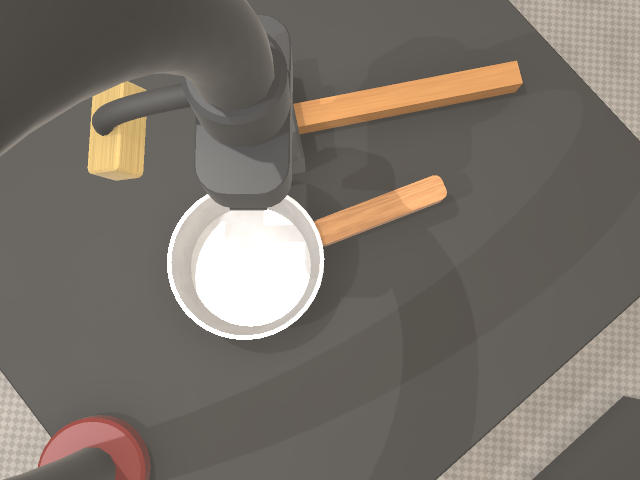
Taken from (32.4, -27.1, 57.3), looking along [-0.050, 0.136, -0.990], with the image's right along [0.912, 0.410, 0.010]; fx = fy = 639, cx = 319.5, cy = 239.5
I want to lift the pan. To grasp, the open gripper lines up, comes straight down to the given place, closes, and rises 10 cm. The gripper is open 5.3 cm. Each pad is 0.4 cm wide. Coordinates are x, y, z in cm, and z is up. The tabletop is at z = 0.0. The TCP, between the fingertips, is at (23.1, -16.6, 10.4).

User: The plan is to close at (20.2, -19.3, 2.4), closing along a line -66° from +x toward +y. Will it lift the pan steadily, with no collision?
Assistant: No.
